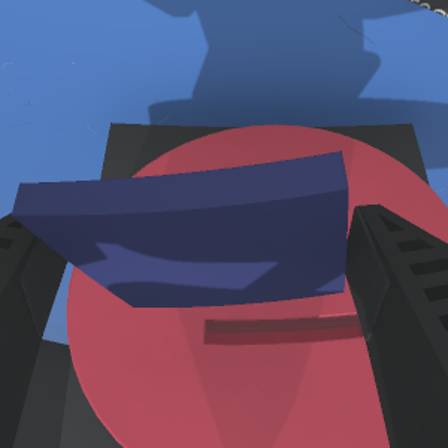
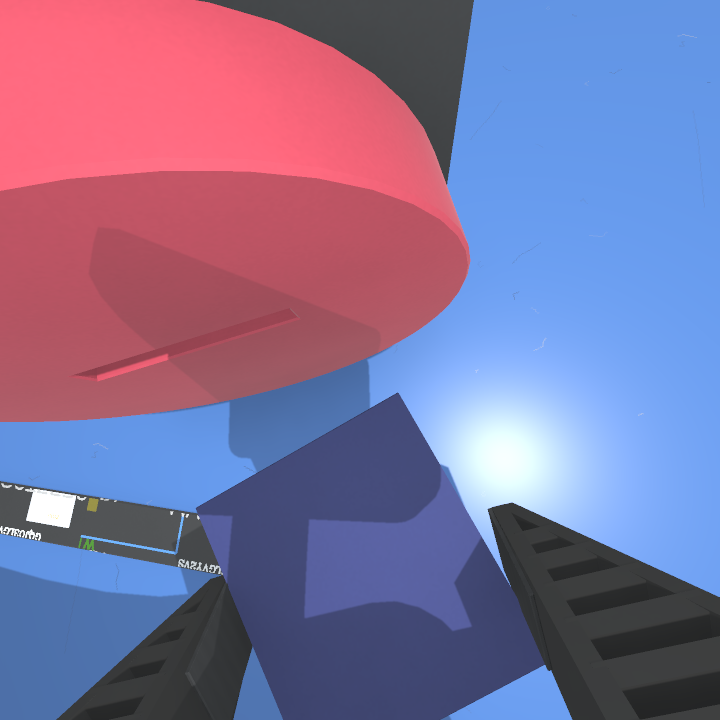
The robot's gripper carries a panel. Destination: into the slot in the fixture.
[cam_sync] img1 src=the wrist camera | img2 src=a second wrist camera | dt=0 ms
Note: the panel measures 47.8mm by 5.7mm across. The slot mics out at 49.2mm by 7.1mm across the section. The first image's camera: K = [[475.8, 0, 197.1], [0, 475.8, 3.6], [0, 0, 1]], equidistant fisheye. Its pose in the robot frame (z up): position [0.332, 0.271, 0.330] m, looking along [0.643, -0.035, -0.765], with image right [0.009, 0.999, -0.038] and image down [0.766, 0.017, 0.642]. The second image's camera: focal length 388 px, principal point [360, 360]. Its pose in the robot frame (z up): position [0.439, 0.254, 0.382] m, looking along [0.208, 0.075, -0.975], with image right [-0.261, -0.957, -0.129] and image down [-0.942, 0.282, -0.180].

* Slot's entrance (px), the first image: [295, 330]
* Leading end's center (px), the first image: [235, 293]
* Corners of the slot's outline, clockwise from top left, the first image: [205, 319], [379, 310], [381, 333], [204, 343]
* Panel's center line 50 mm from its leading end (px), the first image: [170, 200]
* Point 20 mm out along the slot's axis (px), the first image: [309, 314]
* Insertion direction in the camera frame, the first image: [0.01, 0.77, 0.64]
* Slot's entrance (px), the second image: [187, 347]
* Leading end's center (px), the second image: [299, 449]
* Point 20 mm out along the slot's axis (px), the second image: [203, 437]
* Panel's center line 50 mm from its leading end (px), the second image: [422, 698]
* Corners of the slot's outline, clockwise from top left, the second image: [71, 376], [288, 309], [298, 319], [97, 380]
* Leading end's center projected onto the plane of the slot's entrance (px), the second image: [271, 328]
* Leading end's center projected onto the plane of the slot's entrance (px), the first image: [229, 318]

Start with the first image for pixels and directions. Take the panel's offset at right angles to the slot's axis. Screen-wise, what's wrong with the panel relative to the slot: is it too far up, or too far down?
It's too far up on the screen.

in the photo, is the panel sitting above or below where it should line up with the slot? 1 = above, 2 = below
1

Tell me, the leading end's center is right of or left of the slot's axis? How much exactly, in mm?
Left, 17.9 mm

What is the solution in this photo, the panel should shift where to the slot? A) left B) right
B

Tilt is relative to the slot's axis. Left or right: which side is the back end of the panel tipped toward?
Left
